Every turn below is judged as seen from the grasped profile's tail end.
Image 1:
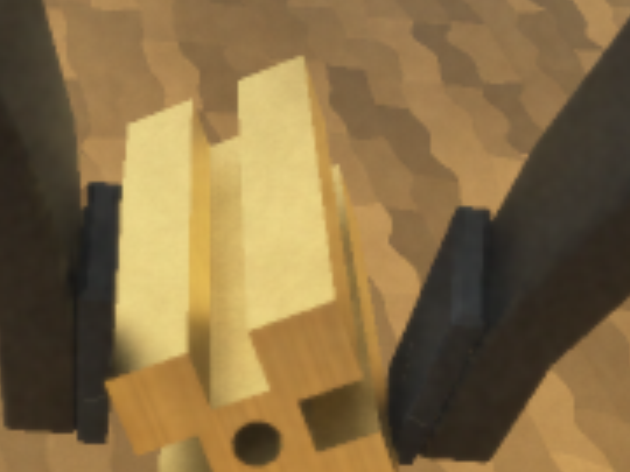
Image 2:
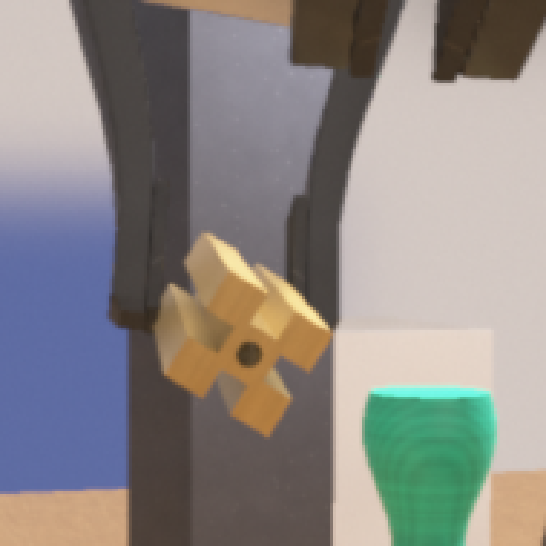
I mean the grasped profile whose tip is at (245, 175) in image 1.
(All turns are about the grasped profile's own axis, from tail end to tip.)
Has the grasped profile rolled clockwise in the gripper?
No
